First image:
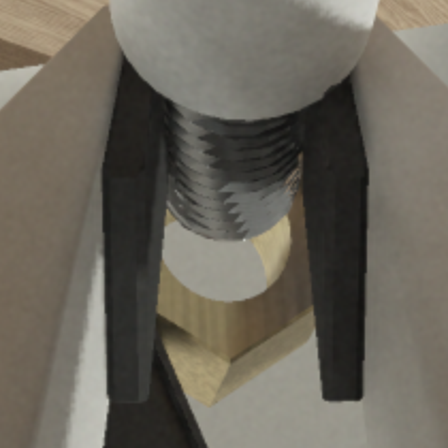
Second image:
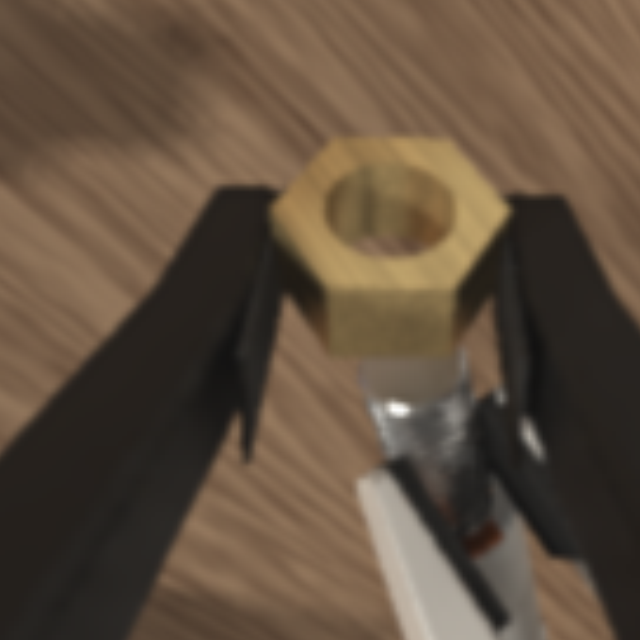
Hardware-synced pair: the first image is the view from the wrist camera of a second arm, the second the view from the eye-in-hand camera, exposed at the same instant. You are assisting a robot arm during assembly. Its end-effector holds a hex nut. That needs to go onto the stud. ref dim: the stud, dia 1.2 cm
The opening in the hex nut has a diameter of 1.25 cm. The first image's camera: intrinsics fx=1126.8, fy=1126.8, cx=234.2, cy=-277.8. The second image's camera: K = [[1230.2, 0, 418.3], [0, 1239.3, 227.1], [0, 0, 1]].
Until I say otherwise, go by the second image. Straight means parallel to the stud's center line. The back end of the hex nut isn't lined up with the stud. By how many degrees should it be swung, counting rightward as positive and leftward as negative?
-11°
